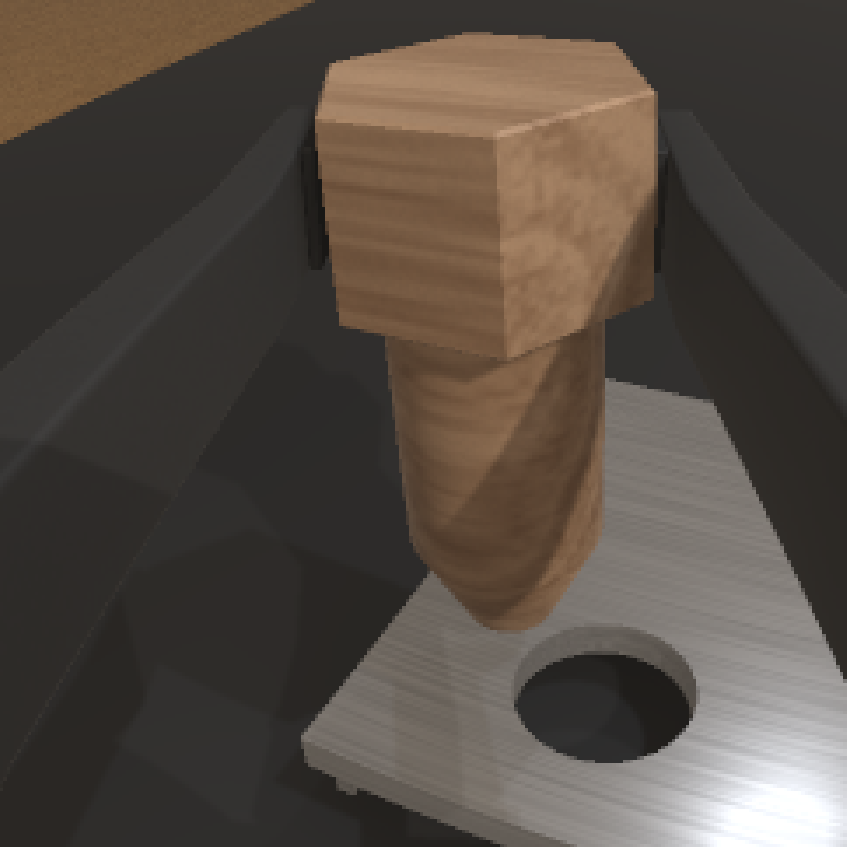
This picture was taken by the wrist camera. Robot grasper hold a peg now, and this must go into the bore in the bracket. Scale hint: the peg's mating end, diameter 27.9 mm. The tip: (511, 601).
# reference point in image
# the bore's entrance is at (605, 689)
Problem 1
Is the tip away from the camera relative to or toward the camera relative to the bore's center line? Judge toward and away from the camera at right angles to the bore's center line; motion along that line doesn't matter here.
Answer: away
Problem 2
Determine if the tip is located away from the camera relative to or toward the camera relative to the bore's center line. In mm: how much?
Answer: away, 9 mm
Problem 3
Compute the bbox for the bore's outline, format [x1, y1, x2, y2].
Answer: [512, 624, 697, 762]
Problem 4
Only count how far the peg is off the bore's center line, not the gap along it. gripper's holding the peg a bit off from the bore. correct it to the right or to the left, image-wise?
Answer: to the right
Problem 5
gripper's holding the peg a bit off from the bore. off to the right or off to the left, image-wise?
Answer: to the left
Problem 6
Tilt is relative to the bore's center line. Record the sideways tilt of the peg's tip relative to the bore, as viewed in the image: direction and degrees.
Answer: Right, 2°
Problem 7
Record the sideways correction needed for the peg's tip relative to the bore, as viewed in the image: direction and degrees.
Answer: Left, 2°
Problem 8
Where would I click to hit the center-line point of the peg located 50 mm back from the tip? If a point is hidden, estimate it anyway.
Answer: (494, 322)
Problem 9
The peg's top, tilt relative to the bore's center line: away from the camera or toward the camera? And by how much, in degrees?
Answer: 0°
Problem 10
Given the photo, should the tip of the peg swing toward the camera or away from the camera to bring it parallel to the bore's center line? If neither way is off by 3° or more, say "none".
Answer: none
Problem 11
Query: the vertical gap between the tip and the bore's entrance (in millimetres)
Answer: 11 mm
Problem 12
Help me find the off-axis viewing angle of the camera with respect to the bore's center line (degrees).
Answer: 39°
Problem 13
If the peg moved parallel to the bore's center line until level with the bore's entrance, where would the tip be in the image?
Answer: (511, 645)
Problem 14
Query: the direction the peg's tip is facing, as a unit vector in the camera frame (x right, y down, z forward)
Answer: [0.05, 0.92, 0.39]
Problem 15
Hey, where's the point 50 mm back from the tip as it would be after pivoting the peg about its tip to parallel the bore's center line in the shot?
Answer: (509, 322)
